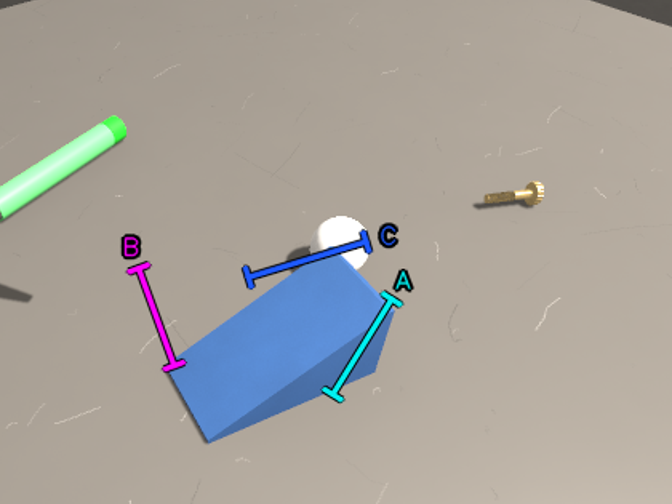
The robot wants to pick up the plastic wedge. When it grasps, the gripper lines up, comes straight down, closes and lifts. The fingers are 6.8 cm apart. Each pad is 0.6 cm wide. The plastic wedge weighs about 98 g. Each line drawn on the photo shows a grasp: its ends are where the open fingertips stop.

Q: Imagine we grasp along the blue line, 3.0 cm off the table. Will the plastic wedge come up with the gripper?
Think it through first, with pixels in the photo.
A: Open fingertips: (248, 277) and (366, 241)
Way in: clear.
Between the pads: nothing. They close 0.7 cm to the side of it.
Answer: No
